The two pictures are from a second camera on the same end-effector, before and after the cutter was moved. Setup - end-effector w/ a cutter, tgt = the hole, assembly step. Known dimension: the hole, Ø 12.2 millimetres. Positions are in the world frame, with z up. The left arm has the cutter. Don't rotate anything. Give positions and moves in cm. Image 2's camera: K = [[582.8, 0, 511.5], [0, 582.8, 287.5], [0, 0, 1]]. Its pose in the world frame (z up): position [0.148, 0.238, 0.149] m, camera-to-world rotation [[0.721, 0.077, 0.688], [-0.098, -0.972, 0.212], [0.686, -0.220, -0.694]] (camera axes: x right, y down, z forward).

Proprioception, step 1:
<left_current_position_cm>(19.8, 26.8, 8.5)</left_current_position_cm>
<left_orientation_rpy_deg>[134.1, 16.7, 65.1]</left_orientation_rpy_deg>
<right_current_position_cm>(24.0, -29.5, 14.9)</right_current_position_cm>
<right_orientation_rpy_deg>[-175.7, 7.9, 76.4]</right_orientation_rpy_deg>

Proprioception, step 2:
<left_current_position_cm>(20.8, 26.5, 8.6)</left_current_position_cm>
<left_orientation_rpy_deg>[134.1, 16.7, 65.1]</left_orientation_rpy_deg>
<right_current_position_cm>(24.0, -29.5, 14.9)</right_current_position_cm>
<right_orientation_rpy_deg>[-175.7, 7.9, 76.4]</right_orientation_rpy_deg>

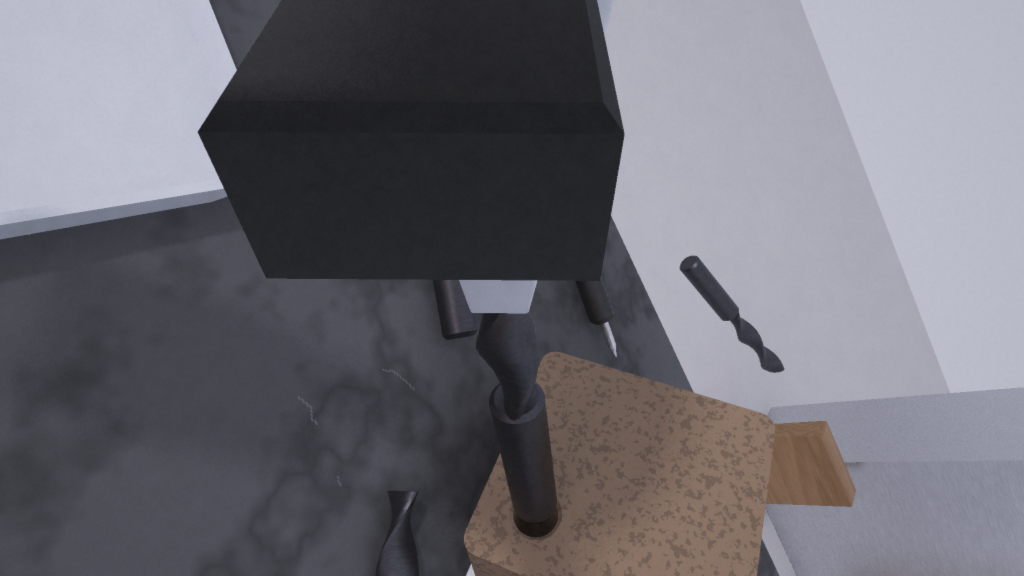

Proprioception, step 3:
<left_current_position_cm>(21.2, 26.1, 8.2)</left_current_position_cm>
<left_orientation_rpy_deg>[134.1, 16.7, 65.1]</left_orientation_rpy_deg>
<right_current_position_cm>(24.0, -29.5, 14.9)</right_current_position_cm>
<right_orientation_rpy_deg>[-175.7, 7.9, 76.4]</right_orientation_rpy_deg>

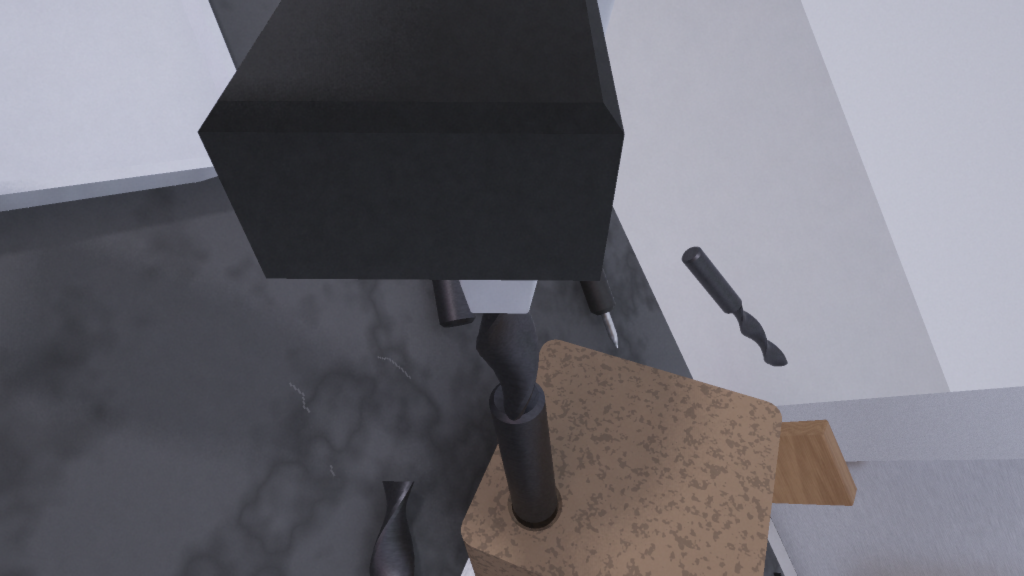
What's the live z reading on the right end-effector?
14.9

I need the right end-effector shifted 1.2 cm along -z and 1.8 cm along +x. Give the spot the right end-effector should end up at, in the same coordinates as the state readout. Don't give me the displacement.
(25.8, -29.5, 13.7)
